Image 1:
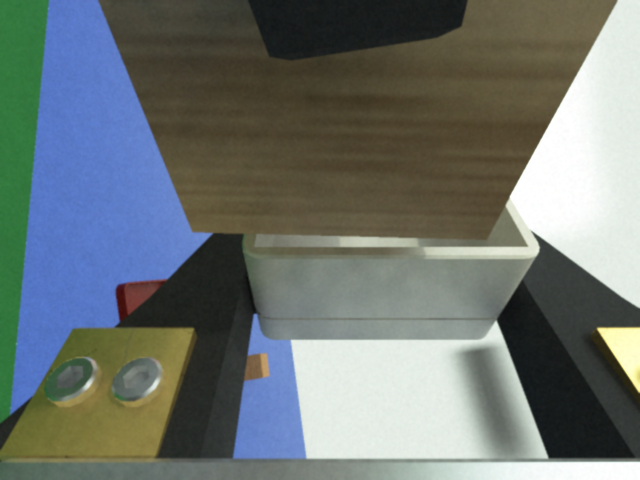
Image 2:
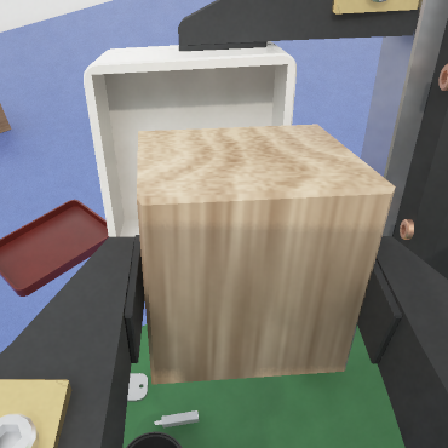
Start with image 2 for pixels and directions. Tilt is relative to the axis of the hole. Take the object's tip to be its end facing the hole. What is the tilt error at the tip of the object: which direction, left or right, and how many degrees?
Left, 5°
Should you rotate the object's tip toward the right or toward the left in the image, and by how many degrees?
Toward the right, 5°
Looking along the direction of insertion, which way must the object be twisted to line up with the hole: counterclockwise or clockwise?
counterclockwise
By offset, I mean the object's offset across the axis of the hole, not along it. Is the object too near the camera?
No
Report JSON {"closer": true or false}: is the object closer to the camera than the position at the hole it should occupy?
{"closer": false}
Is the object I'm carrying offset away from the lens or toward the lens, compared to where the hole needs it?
It's offset away from the lens.
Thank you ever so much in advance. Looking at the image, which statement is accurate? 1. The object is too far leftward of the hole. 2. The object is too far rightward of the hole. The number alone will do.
2
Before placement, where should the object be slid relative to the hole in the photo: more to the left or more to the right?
It should be slid more to the left.
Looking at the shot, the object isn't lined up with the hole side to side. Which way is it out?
Right
